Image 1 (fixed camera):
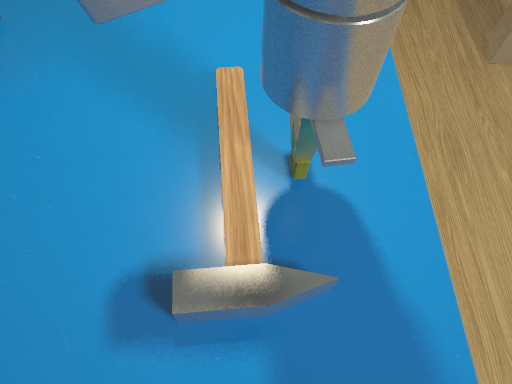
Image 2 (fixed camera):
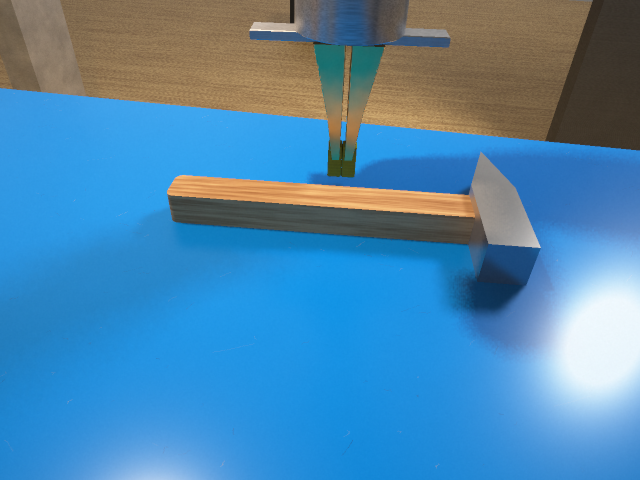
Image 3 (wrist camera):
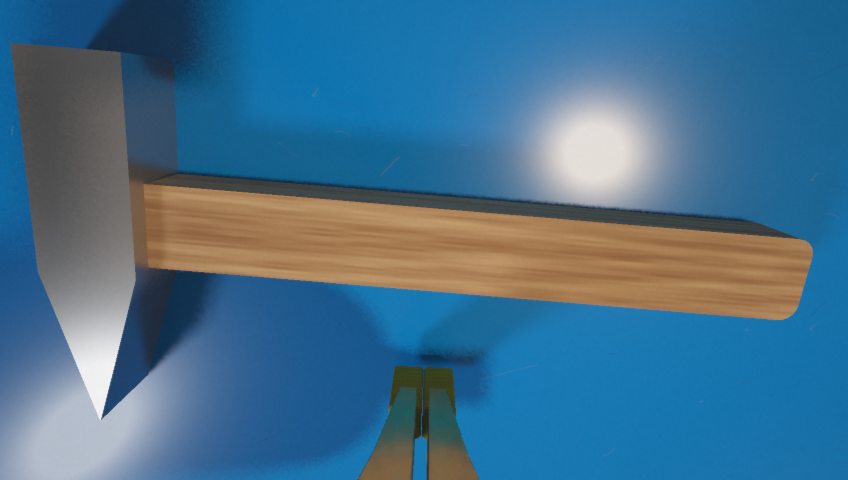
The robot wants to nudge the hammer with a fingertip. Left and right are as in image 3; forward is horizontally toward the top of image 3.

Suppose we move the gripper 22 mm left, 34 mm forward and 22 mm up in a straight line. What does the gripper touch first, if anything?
Nothing
